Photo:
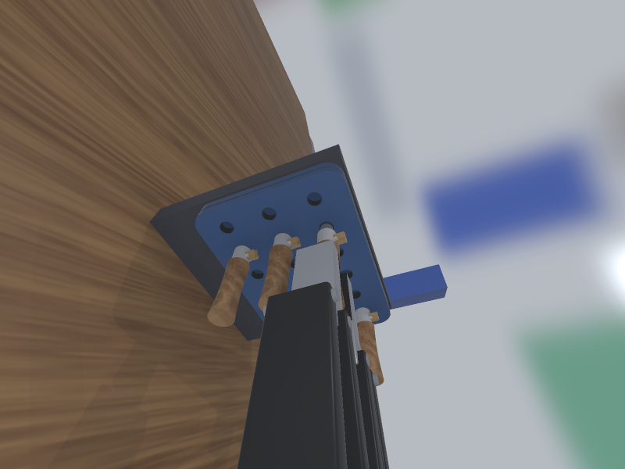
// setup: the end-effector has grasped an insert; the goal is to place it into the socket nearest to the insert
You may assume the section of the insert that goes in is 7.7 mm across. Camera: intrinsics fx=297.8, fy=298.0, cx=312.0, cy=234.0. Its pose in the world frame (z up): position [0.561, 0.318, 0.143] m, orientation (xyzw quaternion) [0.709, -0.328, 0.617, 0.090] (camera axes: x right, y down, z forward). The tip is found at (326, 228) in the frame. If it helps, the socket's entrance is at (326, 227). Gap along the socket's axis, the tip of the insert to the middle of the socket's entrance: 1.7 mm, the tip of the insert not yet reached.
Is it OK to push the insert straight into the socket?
Yes. It's lined up and straight, so guide it straight in.
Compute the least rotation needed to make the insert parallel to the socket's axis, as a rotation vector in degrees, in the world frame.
[0, 0, 0]
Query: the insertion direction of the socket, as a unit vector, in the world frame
[1.00, 0.01, 0.00]
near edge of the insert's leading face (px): (326, 223)
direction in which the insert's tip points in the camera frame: [0.02, -0.58, 0.82]
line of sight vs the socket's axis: 34.2°
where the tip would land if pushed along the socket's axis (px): (326, 227)
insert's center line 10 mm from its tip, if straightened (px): (326, 238)
